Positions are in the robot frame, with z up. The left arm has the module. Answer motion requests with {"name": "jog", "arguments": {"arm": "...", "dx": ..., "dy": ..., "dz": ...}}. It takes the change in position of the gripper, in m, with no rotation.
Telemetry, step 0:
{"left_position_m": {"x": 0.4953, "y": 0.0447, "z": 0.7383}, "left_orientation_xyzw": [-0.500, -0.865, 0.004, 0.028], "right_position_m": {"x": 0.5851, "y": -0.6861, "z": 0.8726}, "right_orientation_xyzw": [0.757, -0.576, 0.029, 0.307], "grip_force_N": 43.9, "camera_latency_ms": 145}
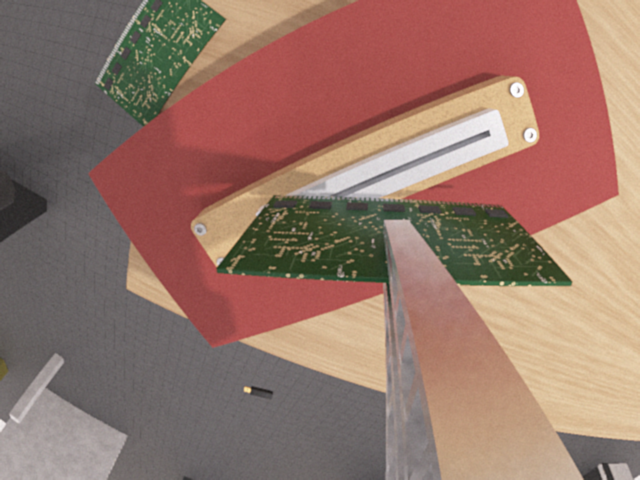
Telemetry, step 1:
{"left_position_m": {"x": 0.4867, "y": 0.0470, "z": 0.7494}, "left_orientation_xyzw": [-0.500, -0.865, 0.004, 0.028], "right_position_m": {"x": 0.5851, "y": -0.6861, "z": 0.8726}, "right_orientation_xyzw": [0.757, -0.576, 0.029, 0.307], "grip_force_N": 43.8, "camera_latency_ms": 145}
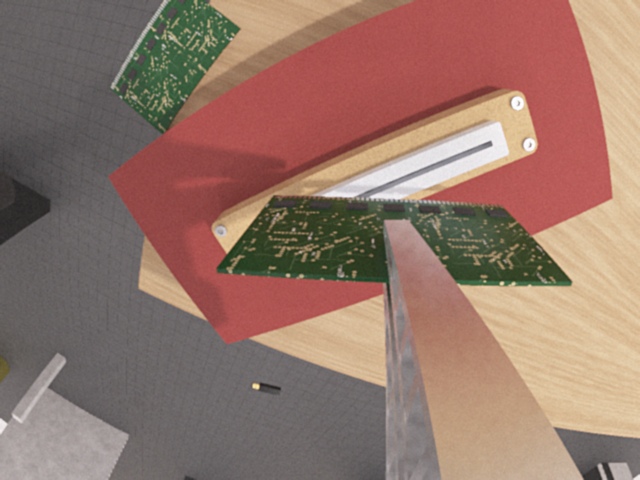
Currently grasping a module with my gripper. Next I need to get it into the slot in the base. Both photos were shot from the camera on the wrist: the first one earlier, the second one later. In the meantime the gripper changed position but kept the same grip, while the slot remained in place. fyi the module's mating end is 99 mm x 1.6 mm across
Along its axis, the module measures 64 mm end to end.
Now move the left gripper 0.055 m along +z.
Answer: {"name": "jog", "arguments": {"arm": "left", "dx": 0.0000, "dy": 0.0000, "dz": 0.0550}}

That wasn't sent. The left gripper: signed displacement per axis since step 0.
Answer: {"x": -0.0086, "y": 0.0023, "z": 0.0111}
